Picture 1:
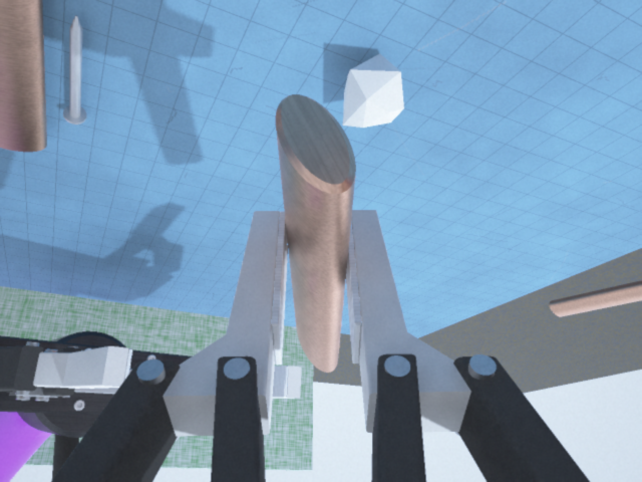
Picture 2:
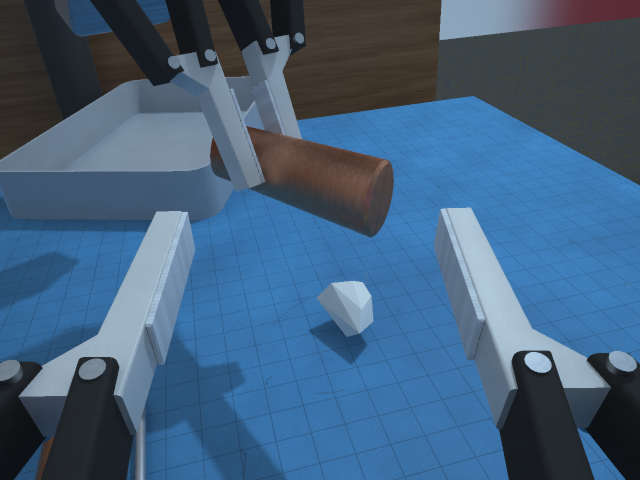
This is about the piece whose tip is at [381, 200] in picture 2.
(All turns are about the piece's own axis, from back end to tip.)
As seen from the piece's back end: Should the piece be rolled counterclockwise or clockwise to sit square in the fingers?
Clockwise
